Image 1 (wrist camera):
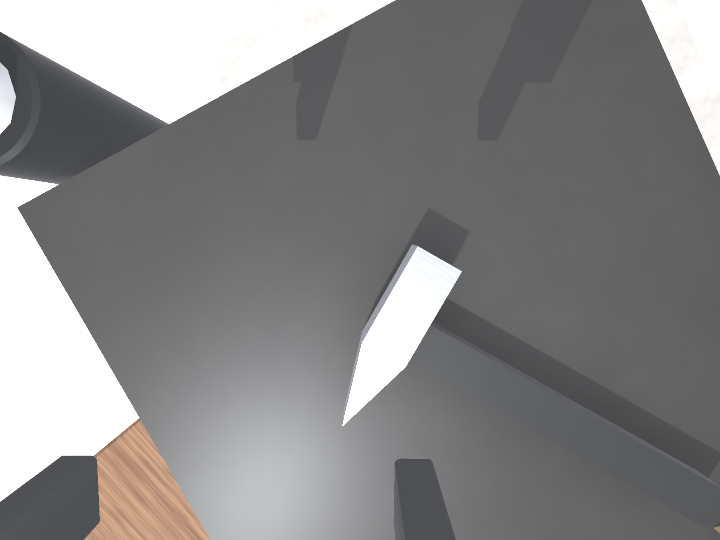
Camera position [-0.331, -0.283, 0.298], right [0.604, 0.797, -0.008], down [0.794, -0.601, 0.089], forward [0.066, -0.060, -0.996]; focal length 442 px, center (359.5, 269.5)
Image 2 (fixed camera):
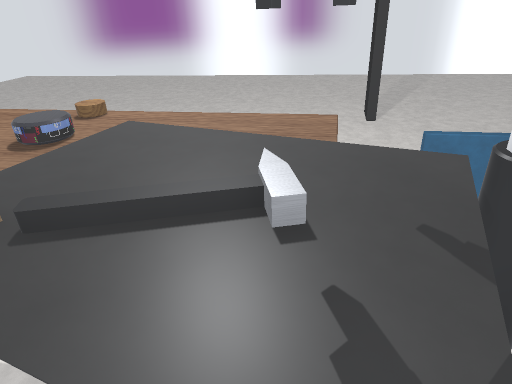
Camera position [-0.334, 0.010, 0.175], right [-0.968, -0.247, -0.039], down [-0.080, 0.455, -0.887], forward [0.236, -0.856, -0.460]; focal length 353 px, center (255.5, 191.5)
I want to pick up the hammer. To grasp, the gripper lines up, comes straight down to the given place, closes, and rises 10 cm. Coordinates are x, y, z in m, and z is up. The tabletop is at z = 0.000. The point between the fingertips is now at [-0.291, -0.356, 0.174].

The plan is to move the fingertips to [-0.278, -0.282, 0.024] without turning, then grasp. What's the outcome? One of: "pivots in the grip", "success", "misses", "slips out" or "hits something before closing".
pivots in the grip
